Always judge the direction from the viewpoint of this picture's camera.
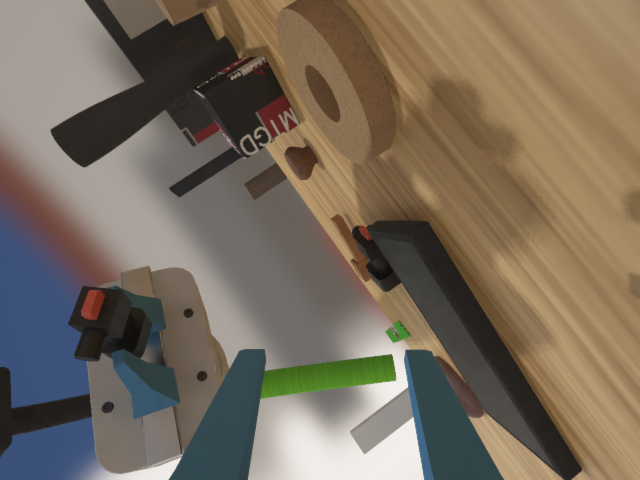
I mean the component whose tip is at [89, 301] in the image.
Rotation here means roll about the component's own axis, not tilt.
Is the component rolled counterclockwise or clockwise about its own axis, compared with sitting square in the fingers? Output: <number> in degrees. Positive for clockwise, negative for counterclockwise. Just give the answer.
23
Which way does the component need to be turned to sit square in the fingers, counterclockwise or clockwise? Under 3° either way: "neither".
counterclockwise
